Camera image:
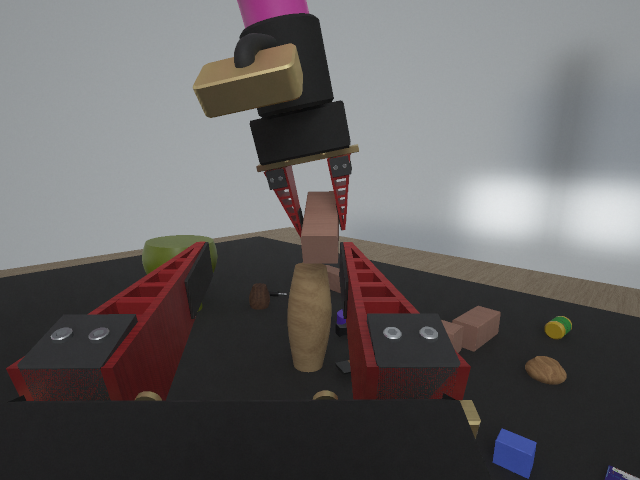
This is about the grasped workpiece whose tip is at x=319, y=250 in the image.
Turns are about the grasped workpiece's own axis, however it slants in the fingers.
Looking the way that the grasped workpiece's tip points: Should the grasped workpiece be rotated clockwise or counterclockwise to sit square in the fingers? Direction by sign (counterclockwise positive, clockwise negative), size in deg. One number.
-10
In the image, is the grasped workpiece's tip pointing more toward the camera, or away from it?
Toward
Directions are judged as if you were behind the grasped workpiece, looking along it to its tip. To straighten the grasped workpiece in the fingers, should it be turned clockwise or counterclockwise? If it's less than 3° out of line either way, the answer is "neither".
Clockwise
